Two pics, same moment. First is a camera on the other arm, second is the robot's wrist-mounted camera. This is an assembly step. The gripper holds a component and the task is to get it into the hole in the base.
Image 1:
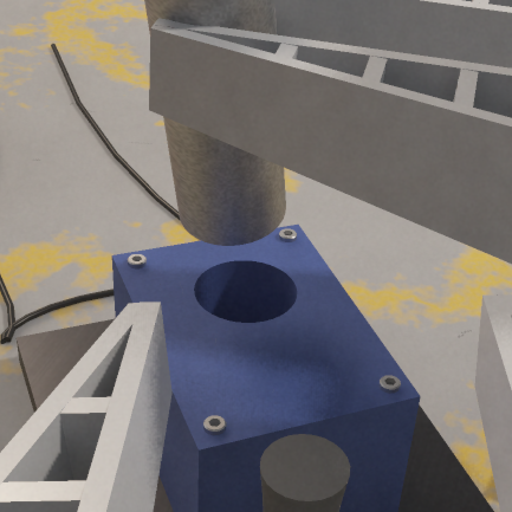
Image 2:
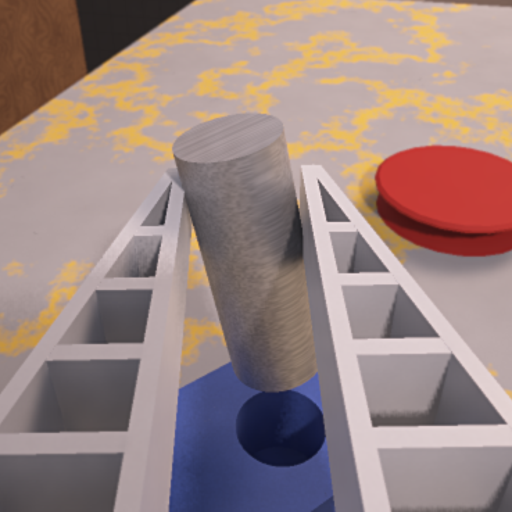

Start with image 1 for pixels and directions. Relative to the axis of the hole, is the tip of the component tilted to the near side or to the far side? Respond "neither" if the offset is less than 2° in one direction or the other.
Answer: far side

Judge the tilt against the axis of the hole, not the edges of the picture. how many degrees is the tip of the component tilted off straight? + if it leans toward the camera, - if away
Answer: -9°

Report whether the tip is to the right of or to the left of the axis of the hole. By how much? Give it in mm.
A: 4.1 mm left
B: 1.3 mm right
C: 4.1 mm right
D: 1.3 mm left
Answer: A

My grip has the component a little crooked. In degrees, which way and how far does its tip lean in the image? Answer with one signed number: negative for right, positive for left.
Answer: -6°

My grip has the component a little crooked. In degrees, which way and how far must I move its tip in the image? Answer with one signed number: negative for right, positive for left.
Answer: 6°
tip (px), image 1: (232, 208)
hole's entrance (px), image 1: (245, 290)
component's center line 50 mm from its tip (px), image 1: (213, 29)
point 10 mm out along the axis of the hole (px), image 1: (247, 259)
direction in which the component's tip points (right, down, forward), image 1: [0.02, 0.67, 0.74]
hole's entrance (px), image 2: (280, 425)
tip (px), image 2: (278, 355)
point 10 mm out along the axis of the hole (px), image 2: (281, 402)
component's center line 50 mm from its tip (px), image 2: (243, 204)
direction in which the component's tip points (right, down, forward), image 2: [0.20, 0.87, 0.45]
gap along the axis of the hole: 24.9 mm
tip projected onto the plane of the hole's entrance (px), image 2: (277, 413)
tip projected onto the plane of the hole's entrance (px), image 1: (230, 289)

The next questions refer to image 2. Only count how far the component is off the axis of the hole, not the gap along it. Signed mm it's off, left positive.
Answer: 1.1 mm
